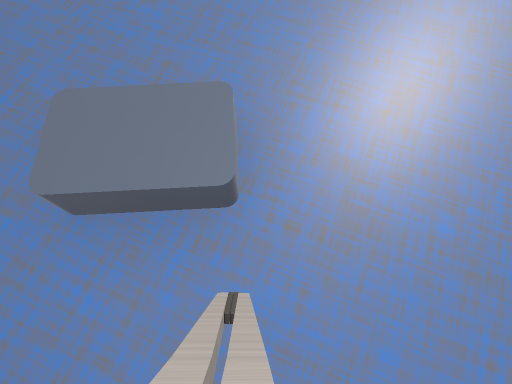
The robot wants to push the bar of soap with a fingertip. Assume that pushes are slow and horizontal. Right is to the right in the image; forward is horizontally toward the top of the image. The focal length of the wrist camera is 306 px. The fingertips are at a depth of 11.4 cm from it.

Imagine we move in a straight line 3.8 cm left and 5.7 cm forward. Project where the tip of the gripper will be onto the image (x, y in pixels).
(152, 162)

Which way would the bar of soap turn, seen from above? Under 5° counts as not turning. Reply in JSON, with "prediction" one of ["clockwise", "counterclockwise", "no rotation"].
{"prediction": "no rotation"}
